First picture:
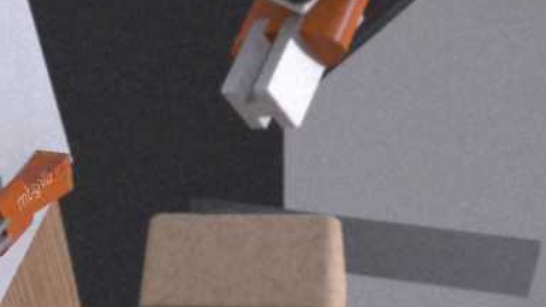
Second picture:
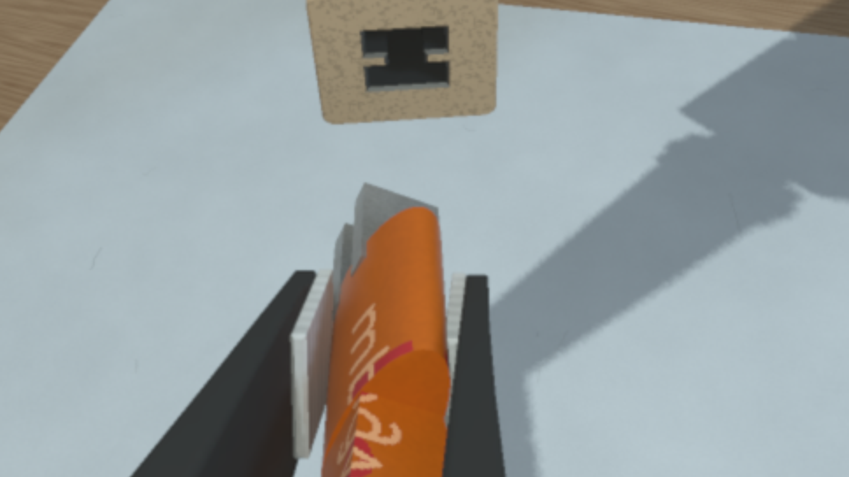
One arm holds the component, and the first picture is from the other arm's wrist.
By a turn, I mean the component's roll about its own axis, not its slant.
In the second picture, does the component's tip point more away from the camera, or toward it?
Away

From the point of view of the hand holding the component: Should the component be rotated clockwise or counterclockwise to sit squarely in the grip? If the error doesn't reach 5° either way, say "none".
Counterclockwise
